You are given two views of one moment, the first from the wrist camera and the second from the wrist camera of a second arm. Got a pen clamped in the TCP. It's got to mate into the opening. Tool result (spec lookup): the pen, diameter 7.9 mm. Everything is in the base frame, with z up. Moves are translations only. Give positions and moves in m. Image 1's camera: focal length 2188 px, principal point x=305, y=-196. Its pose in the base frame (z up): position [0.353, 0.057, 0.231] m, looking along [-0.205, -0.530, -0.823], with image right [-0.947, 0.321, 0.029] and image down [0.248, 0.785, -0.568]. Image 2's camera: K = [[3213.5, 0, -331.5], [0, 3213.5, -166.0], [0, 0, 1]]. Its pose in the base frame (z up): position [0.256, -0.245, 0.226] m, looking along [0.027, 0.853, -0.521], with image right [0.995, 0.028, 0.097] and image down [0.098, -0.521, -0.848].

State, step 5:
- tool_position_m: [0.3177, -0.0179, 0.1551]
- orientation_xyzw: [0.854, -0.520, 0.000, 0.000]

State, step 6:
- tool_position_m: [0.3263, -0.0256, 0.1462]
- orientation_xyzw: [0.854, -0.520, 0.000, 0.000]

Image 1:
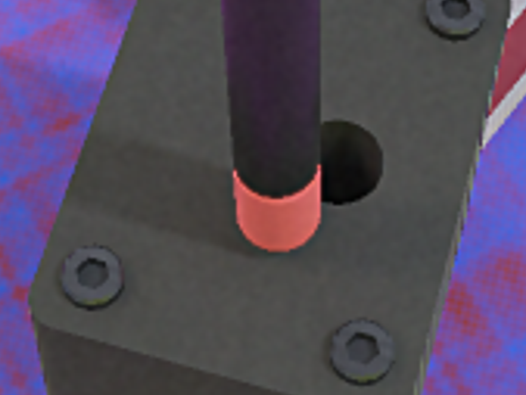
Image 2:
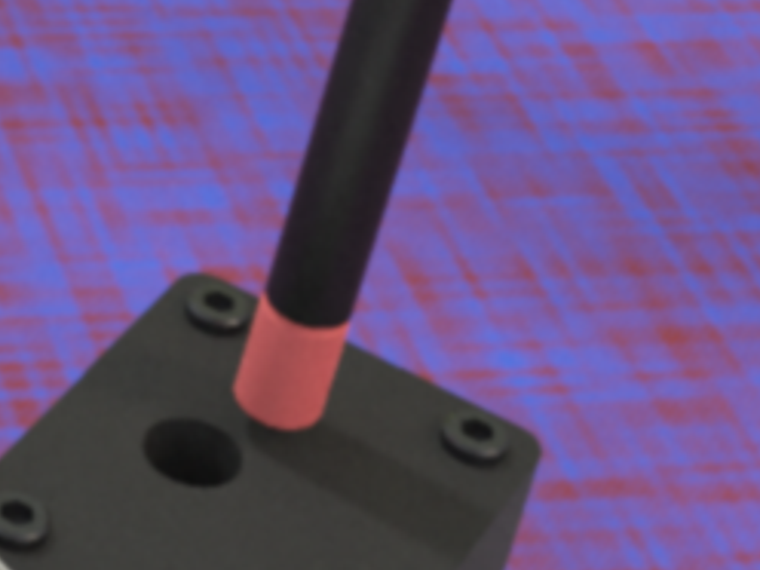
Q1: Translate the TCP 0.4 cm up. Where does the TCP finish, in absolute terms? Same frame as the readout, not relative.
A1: [0.3263, -0.0256, 0.1502]
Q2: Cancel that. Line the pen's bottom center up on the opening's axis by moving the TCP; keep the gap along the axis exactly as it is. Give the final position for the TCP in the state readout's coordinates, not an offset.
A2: [0.3186, -0.0302, 0.1462]
